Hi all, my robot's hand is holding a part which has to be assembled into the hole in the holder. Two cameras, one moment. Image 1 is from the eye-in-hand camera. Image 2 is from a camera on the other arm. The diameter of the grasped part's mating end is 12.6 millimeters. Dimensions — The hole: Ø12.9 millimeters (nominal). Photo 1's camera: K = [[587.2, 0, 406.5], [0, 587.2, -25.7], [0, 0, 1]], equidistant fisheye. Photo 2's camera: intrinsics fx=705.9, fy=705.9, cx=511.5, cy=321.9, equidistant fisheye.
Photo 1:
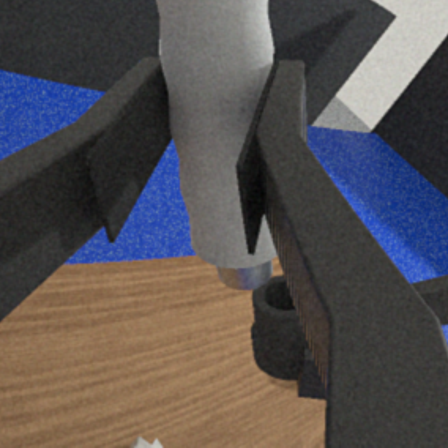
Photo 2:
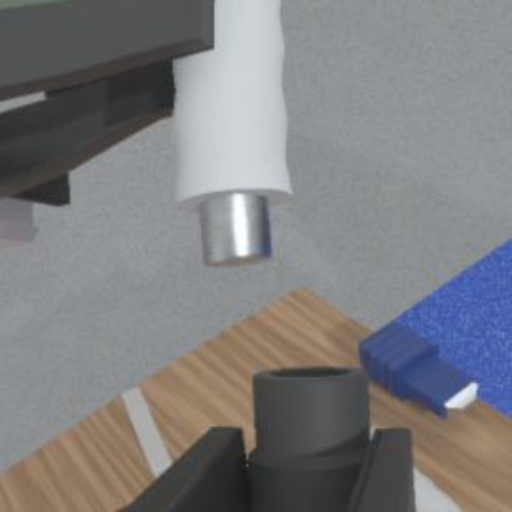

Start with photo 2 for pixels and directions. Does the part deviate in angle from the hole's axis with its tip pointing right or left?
Right
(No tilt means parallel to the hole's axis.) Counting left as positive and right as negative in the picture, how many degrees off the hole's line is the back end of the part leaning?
5°
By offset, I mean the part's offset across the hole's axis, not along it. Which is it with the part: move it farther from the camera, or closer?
Move it closer to the camera, 12.6 mm.
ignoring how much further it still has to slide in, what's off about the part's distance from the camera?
it's too far
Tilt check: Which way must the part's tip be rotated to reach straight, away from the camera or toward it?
The tip must be rotated 4° away from the camera.
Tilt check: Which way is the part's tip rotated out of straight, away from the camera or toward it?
The tip is rotated 4° toward the camera.
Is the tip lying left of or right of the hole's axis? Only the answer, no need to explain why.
Left
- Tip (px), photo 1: (245, 272)
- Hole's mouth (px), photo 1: (287, 294)
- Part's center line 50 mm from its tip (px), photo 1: (218, 70)
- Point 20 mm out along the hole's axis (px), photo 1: (283, 232)
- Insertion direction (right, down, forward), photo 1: [-0.04, 0.99, 0.13]
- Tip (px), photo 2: (238, 262)
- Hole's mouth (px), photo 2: (310, 372)
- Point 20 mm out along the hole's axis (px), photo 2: (307, 247)
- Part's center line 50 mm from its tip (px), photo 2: (228, 3)
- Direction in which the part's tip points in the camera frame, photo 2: [0.11, 0.99, 0.01]
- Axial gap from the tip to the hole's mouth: 18.4 mm
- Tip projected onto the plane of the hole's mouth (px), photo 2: (240, 366)
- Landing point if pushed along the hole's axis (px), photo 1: (252, 331)
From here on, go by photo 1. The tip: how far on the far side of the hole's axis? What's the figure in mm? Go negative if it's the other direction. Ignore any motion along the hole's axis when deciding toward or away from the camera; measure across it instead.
-14.3
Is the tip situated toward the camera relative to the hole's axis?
Yes
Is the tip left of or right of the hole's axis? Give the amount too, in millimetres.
Left, 9.7 mm
